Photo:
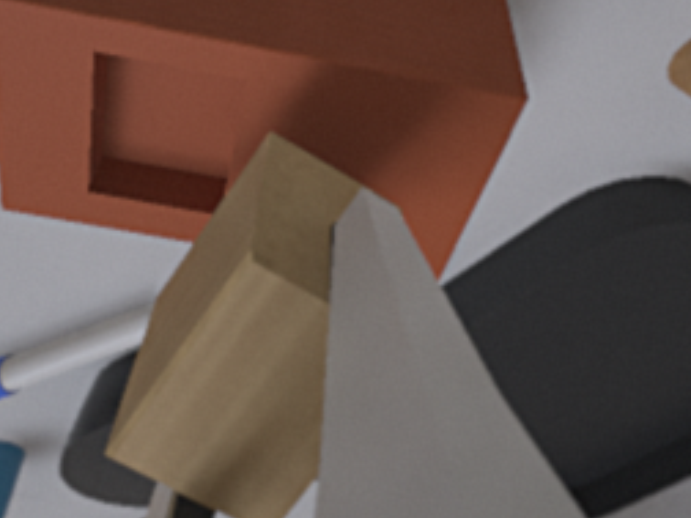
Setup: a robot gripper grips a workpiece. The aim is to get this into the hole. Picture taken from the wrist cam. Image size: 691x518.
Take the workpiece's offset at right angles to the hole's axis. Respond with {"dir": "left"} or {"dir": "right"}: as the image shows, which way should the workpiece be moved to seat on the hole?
{"dir": "left"}

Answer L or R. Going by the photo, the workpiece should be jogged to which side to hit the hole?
L

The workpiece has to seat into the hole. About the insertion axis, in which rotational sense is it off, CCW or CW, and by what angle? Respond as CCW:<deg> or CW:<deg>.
CW:21

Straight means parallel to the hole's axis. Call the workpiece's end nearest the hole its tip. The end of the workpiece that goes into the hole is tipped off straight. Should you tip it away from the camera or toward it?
toward

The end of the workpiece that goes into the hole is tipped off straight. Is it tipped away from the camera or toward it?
away
